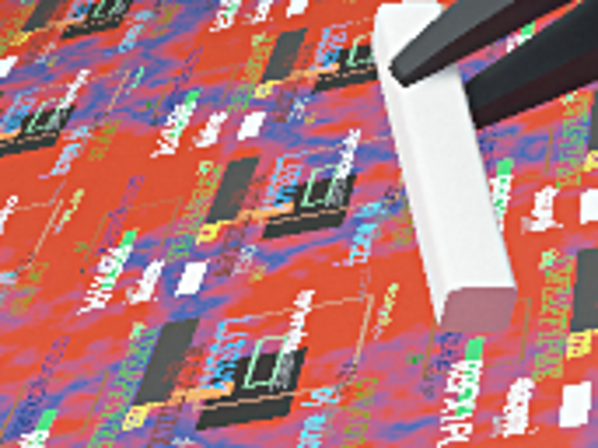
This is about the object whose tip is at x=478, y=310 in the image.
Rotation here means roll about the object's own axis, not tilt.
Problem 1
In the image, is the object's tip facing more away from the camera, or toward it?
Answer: toward
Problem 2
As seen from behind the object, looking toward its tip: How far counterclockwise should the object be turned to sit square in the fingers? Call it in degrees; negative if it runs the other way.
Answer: -20
